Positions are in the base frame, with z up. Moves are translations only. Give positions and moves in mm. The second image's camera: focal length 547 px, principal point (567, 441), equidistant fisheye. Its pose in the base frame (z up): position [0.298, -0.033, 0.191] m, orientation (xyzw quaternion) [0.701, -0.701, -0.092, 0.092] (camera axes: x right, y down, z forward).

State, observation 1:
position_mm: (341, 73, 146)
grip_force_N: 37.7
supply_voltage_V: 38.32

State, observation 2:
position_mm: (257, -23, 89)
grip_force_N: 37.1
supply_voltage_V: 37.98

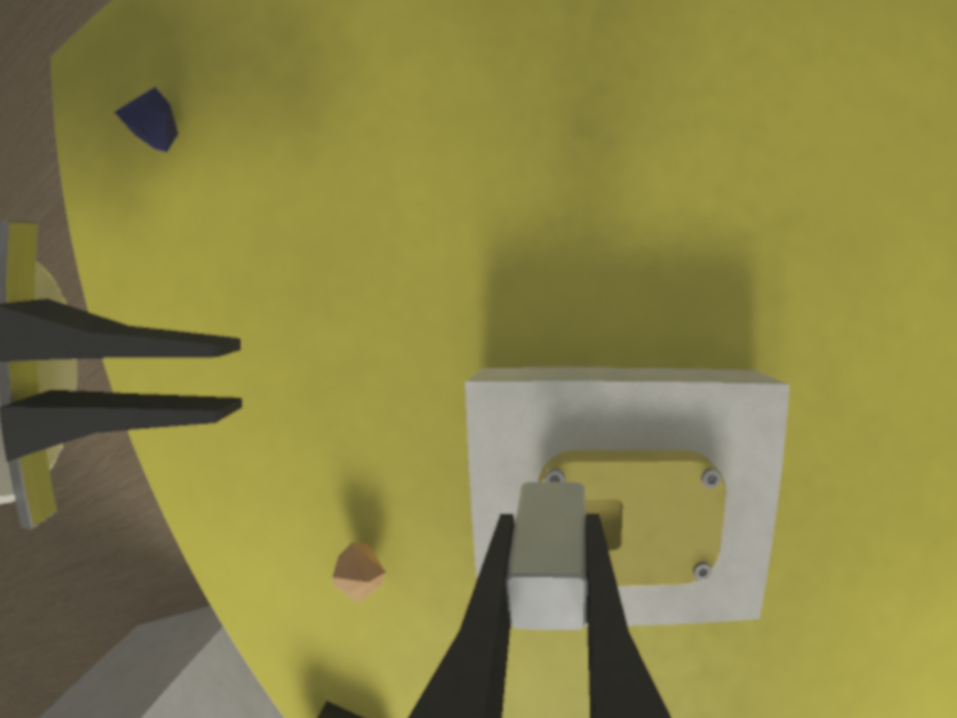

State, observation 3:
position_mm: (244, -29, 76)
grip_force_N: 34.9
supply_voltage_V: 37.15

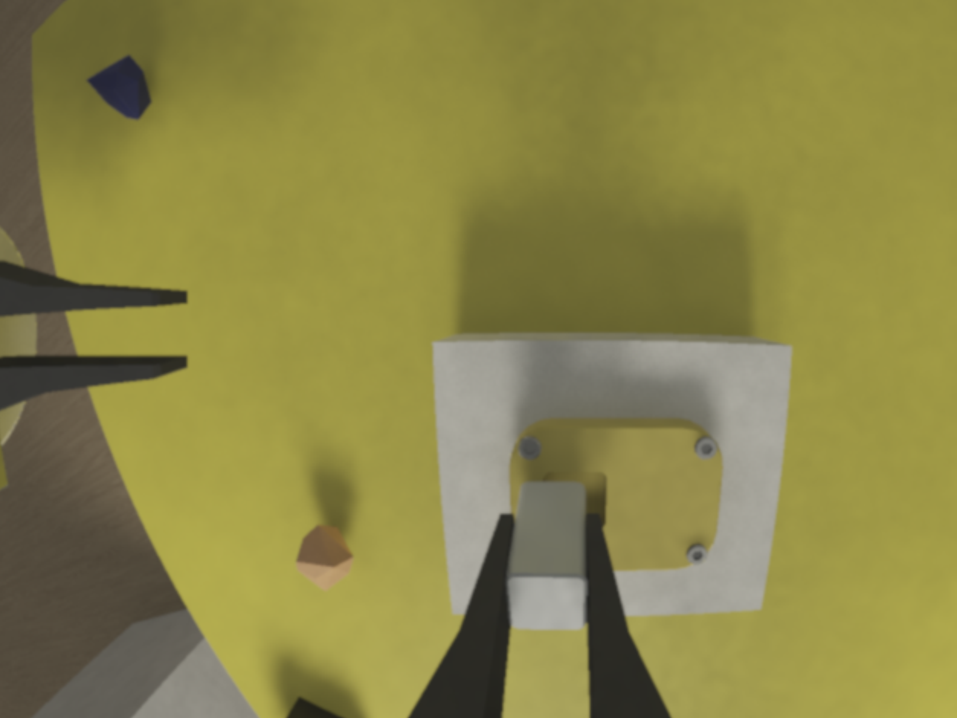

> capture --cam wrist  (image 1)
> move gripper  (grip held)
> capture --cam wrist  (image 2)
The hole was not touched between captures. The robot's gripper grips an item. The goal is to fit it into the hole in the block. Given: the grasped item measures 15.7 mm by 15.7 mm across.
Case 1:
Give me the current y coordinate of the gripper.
-29 mm

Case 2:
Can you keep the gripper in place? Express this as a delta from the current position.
(0, 0, 0)

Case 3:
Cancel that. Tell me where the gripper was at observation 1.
(341, 73, 146)
